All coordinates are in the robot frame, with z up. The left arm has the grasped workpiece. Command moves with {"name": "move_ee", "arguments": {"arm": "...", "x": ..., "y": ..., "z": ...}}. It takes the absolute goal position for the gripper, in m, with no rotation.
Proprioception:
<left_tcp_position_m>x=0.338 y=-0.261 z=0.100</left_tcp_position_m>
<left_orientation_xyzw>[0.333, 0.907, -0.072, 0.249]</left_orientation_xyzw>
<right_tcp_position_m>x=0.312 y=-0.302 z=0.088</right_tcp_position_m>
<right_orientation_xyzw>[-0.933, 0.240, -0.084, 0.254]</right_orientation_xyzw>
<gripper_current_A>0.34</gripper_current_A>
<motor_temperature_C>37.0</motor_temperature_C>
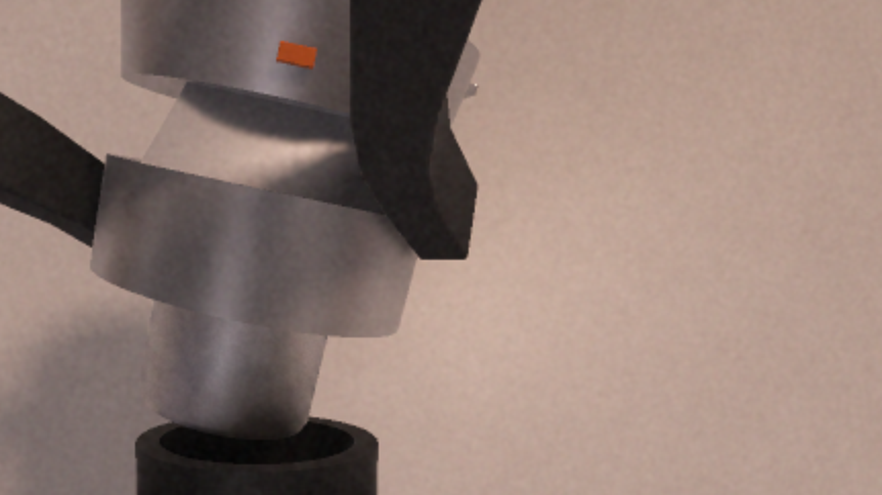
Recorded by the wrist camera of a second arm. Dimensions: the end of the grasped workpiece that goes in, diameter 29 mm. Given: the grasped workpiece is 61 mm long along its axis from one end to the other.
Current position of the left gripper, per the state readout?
x=0.338 y=-0.261 z=0.100

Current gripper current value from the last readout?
0.34 A

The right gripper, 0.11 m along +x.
{"name": "move_ee", "arguments": {"arm": "right", "x": 0.422, "y": -0.302, "z": 0.088}}
